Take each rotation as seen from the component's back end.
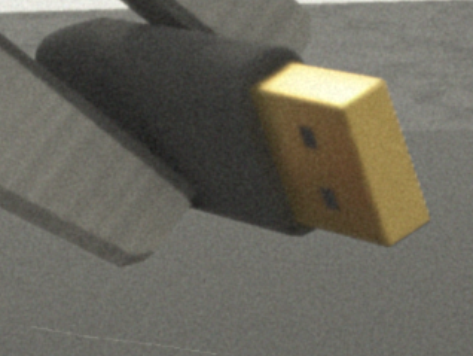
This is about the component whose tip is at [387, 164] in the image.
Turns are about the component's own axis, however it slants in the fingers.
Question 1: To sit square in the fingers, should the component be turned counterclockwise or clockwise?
Clockwise
